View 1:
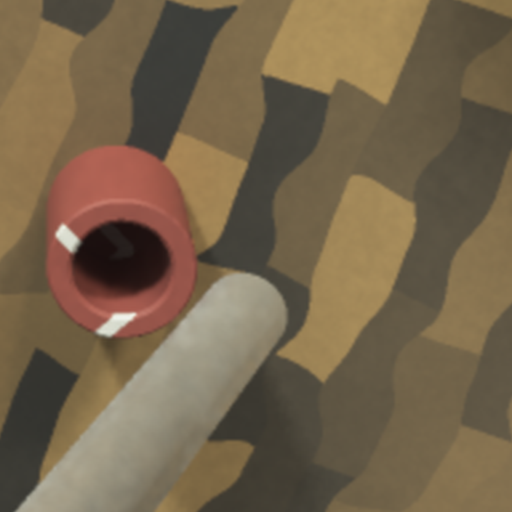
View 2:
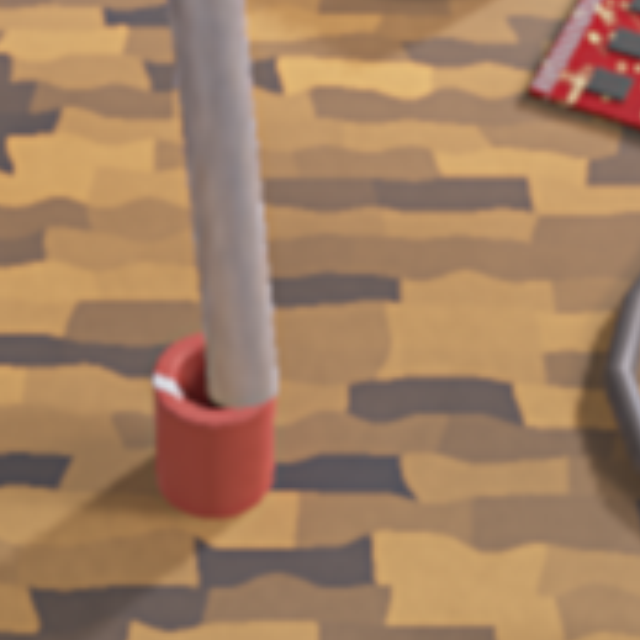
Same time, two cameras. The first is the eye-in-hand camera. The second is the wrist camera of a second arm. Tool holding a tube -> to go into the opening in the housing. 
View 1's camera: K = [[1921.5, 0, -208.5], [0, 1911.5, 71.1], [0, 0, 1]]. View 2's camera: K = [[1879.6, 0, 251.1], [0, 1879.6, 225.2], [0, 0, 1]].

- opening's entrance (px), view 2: [214, 376]
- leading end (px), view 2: [244, 389]

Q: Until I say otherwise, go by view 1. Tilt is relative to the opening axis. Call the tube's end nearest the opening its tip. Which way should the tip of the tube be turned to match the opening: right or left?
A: Left

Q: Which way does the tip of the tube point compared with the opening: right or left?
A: Right
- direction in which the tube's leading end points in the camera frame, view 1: [0.46, -0.21, 0.86]
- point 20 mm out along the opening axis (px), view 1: [127, 328]
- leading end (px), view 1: [245, 312]
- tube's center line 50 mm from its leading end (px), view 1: [116, 475]
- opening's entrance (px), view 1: [121, 270]

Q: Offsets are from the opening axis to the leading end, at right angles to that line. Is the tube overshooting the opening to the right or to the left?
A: right

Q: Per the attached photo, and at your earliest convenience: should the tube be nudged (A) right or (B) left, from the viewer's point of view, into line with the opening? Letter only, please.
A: B
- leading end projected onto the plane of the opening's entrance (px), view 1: [235, 274]
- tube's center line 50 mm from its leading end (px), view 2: [212, 67]

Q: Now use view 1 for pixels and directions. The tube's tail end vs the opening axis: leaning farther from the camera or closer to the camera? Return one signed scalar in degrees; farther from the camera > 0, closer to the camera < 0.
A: -5

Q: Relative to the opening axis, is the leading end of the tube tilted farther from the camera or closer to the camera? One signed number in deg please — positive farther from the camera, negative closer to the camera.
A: 5
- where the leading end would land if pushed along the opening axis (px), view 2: [243, 446]
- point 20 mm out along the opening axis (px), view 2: [214, 288]

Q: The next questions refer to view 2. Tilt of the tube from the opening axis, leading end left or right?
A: right

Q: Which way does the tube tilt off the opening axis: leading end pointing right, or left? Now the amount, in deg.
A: right, 5 degrees

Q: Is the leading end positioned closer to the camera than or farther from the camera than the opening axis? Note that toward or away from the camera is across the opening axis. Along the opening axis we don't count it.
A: closer

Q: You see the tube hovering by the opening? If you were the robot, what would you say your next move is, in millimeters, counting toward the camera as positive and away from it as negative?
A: -13.5 mm
